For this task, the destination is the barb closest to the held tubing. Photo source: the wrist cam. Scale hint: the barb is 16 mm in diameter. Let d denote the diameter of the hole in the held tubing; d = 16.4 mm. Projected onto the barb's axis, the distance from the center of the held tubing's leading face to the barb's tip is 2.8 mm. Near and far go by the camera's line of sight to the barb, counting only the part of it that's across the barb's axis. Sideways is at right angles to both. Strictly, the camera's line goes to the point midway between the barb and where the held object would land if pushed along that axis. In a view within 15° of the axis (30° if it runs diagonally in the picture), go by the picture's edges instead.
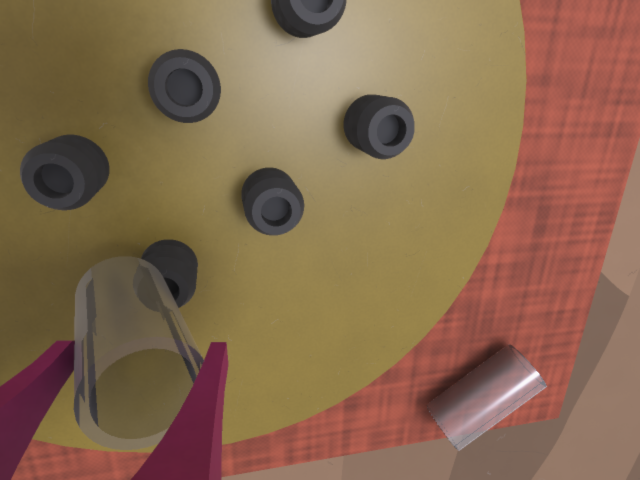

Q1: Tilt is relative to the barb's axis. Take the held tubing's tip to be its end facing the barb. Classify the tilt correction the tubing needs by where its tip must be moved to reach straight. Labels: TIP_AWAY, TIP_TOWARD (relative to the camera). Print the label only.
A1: TIP_TOWARD
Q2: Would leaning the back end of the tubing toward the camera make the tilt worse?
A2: Yes
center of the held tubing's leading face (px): (122, 295)
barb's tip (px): (163, 291)
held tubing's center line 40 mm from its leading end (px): (144, 384)
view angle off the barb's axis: 28°
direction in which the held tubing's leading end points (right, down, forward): [-0.48, -0.27, 0.84]
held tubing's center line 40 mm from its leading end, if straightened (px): (74, 413)
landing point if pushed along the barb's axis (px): (125, 290)
